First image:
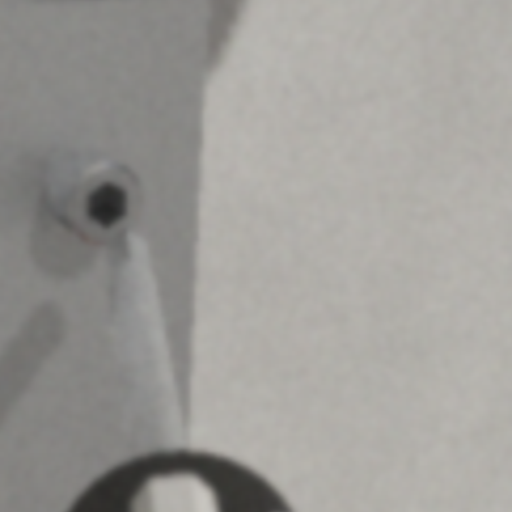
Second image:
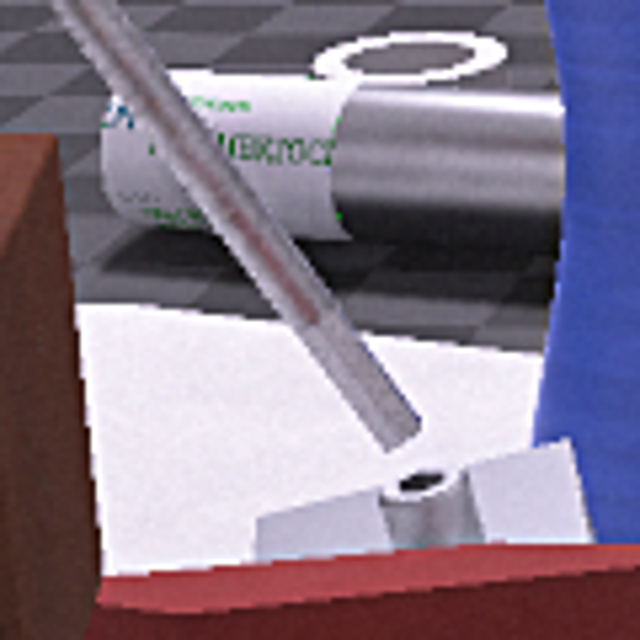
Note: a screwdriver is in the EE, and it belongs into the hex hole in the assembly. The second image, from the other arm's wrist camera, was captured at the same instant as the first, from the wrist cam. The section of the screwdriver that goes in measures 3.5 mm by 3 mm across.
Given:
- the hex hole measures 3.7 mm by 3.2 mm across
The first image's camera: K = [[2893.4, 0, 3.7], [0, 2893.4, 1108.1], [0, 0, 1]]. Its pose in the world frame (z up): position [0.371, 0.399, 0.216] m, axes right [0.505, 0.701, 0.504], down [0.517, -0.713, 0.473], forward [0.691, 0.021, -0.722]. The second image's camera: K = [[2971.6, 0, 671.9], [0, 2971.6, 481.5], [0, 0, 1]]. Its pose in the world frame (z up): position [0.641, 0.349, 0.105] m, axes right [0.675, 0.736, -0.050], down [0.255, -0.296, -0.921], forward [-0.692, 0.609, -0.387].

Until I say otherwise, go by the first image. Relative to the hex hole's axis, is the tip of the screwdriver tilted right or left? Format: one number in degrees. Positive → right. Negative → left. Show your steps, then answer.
Tip at (125, 251)
50 mm back along its center line: (156, 442)
If it were straight, that would be at (437, 478)
The difference has a component of 263.3 px left
At about 15.03 px/mm, that's 263.3 / 15.03 = 17.5 mm
Its back end leans asin(17.5 / 50) = 20° that way, so its tip points right
Final answer: 20
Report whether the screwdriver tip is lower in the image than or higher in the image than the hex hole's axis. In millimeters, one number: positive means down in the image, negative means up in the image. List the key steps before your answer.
Tip at (125, 251), hex hole at (106, 205)
Gap along the axis ≈ 4.2 mm
Pushed straight in, it lands at (104, 236)
Its miss has a component of 31.3 px down in the image
Scale that way ≈ 13.2 px/mm
Offset = 31.3 / 13.2 = 2.4 mm
Final answer: 2.4
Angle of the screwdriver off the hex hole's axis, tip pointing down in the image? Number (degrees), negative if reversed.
4
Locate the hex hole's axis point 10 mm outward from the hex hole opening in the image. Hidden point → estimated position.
(158, 241)
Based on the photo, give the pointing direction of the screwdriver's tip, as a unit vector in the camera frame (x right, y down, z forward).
[0.00, -0.49, 0.87]
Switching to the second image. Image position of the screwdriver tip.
(404, 438)
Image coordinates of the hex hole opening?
(421, 481)
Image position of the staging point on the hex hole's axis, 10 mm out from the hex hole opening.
(383, 345)
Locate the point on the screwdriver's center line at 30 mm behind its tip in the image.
(128, 65)
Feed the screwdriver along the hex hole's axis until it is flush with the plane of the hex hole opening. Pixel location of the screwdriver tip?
(420, 495)
